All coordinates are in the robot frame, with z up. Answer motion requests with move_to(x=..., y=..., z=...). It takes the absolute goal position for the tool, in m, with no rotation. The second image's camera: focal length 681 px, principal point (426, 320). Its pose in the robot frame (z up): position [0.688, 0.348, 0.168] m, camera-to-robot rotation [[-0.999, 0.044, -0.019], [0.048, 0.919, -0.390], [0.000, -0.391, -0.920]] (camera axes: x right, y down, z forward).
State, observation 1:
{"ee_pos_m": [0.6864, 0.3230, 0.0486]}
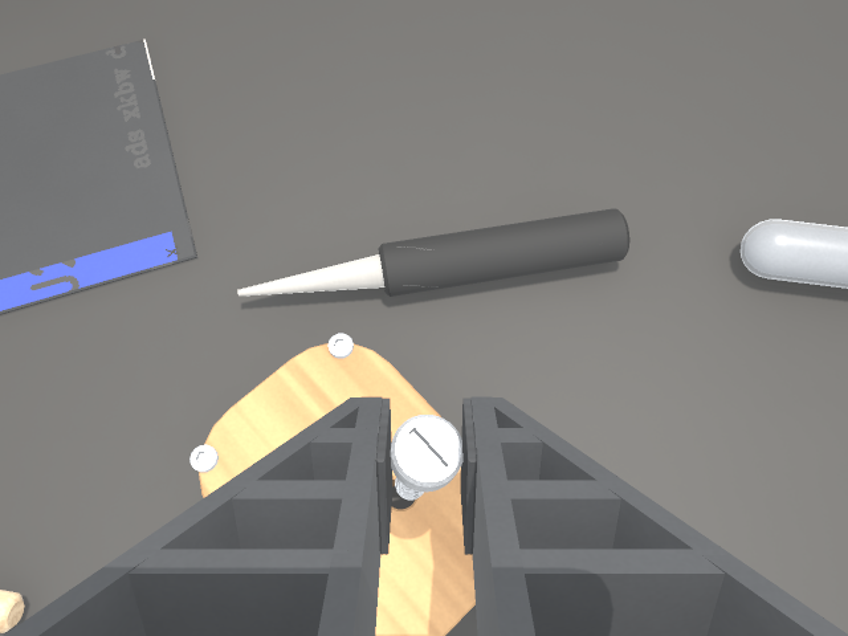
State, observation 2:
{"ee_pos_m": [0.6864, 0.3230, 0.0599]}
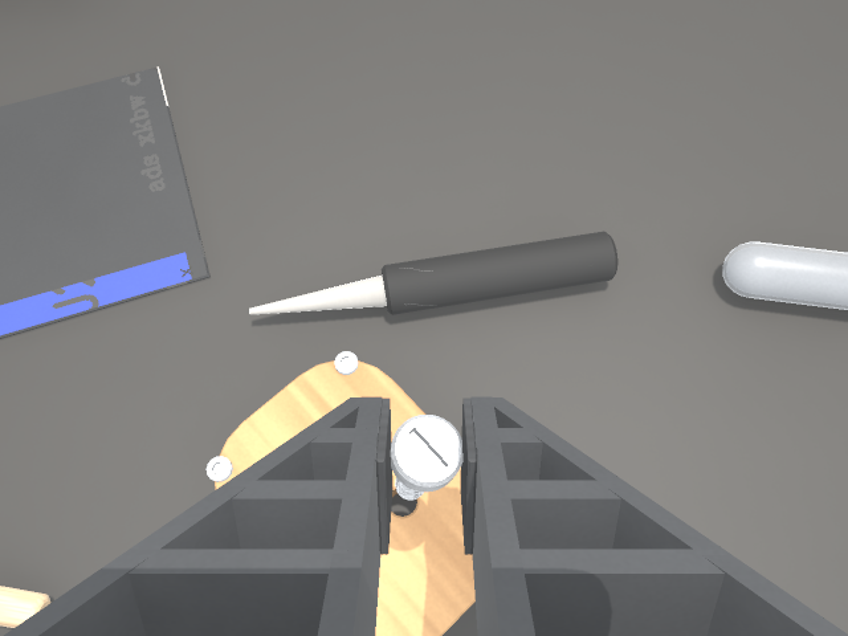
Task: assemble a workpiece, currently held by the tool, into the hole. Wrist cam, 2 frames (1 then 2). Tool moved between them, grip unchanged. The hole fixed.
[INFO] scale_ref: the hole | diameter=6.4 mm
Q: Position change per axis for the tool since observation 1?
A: [0.0000, 0.0000, 0.0113]
